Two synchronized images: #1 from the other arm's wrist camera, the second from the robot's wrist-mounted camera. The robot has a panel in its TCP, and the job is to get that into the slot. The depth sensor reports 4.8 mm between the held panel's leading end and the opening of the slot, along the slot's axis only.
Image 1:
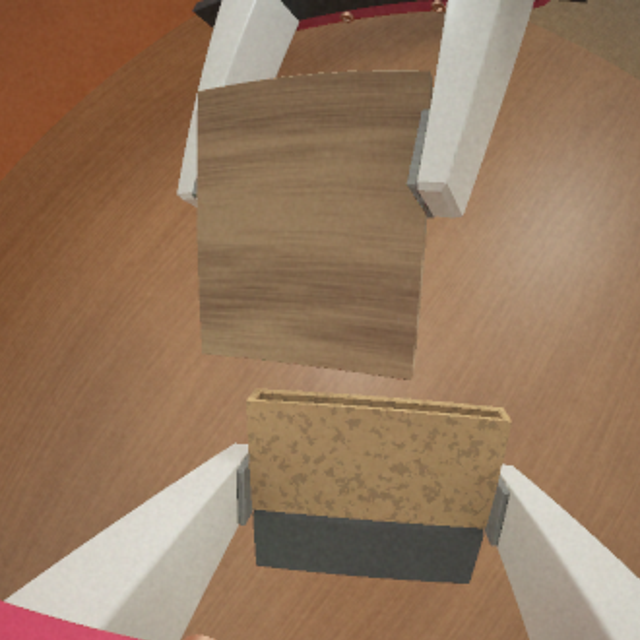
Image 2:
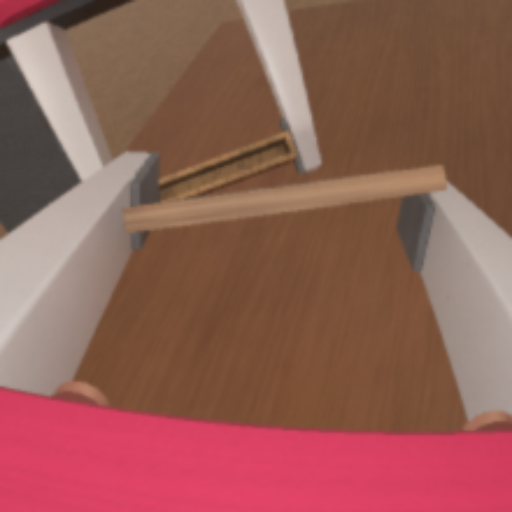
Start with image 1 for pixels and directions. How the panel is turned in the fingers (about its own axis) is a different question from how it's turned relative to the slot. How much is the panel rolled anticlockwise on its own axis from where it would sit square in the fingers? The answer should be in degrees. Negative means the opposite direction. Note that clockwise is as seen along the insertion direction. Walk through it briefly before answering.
Across its leading end, its midline runs from (206, 352) to (412, 378)
Square in the fingers, that would run from (219, 347) to (405, 385)
So it's rolled about 12° anticlockwise
Answer: 12

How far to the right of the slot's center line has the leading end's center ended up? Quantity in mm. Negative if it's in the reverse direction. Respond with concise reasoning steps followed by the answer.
Leading end at (301, 362), slot at (380, 402)
Gap along the axis ≈ 4.8 mm
Pushed straight in, it lands at (300, 379)
Its miss has a component of 80.2 px to the left
Scale that way ≈ 3.9 px/mm
Offset = 80.2 / 3.9 = 20.6 mm
Answer: -20.6

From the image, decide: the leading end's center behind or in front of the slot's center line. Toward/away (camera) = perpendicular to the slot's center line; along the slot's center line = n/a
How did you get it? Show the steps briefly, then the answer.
Leading end at (301, 362), slot at (380, 402)
Gap along the axis ≈ 4.8 mm
Pushed straight in, it lands at (300, 379)
Its miss has a component of 19.8 px away from the viewer
Scale that way ≈ 1.33 px/mm
Offset = 19.8 / 1.33 = 14.9 mm
Answer: behind

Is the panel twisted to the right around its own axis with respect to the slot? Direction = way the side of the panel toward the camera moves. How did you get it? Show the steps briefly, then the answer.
Across its leading end, its midline runs from (206, 352) to (412, 378)
Matched to the slot, that would run from (196, 358) to (413, 370)
So it's rolled about 13° to the left
Answer: no
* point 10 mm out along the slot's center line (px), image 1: (383, 363)
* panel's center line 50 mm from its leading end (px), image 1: (304, 173)
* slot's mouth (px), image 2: (202, 177)
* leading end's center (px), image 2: (278, 193)
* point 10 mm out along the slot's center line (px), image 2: (198, 176)
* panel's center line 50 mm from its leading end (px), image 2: (282, 196)
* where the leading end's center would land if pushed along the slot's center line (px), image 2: (277, 193)

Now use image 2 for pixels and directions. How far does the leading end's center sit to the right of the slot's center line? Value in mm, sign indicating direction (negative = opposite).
24.9

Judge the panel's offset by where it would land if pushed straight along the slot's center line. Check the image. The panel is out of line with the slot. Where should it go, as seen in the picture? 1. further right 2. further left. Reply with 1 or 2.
2
